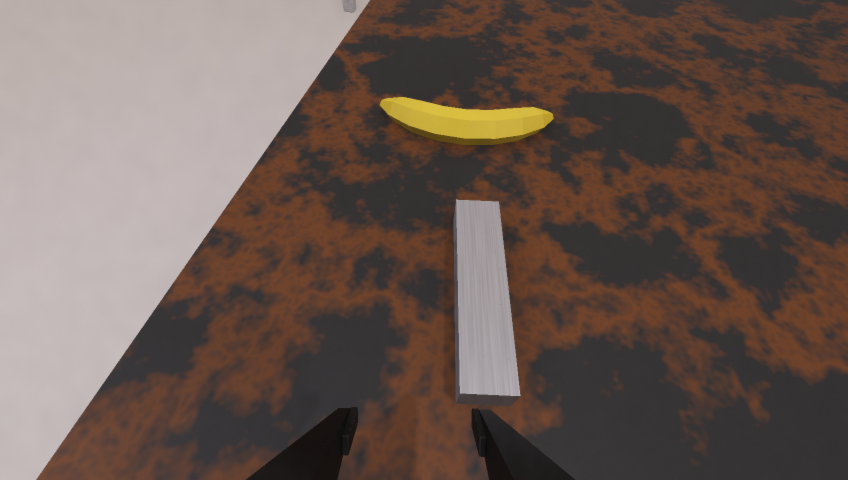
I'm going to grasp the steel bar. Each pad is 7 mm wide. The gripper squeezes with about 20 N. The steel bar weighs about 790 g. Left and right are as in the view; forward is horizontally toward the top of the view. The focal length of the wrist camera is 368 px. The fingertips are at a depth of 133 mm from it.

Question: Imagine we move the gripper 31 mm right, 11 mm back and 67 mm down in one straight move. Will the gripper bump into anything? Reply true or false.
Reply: false
